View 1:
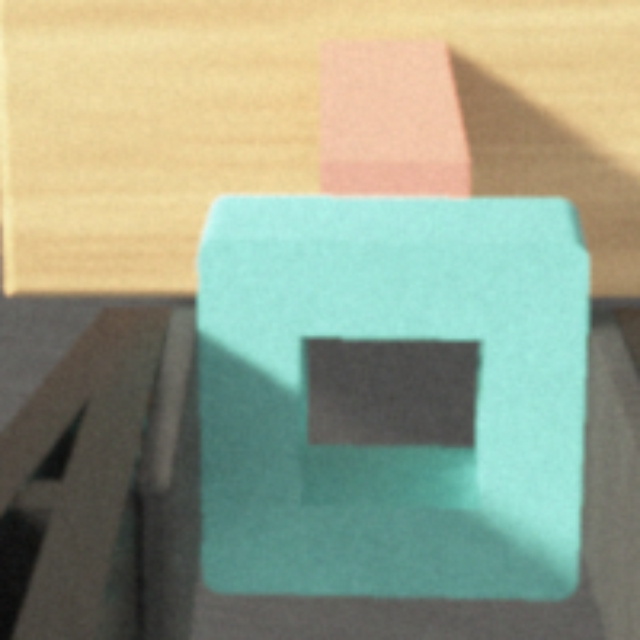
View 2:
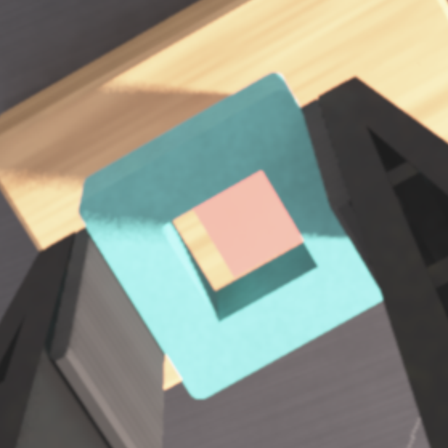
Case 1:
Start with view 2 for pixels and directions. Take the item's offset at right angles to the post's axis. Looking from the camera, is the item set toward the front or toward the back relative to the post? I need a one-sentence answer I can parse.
It is set toward the front.

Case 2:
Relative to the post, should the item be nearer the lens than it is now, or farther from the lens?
Farther

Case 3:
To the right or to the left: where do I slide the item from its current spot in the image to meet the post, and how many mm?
To the right, 1.5 mm

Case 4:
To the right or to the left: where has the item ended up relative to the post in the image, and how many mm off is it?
To the left, 1.5 mm

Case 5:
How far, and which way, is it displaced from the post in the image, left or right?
1.5 mm left

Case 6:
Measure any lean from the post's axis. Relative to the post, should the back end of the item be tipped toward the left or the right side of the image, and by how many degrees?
Toward the left side, 3 degrees
